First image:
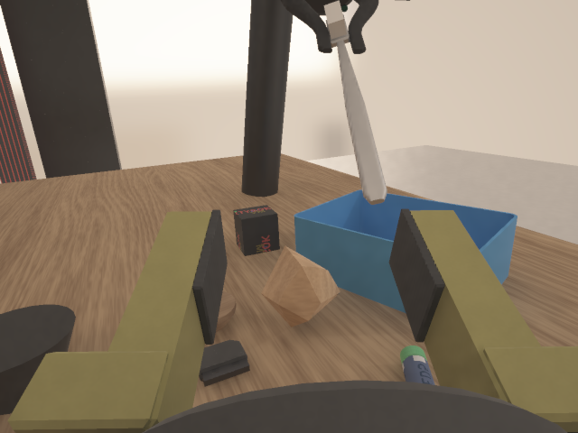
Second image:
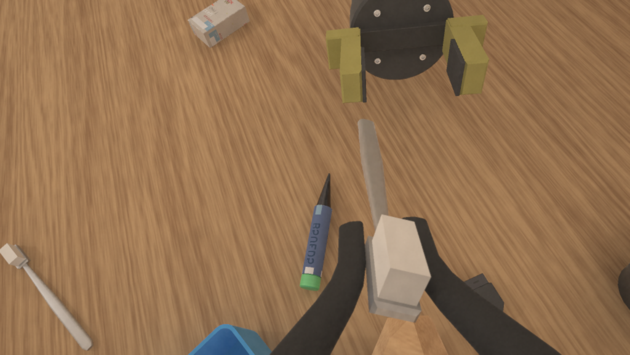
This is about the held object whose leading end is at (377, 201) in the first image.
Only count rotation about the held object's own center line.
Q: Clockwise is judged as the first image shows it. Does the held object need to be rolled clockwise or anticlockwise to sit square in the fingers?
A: clockwise

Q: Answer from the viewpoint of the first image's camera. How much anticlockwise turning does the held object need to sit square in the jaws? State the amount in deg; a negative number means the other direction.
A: -21

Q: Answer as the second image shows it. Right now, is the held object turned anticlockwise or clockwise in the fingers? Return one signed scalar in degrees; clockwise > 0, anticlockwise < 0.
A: 21
